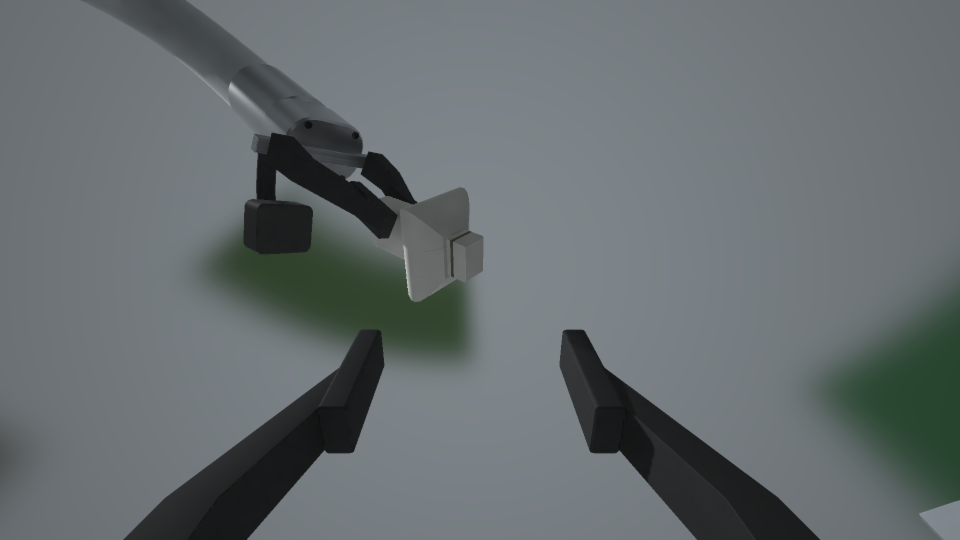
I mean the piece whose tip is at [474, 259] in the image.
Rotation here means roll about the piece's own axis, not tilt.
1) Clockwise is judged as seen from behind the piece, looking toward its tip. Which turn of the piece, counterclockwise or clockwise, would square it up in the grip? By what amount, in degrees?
Counterclockwise, 20°
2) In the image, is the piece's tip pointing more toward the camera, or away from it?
Toward
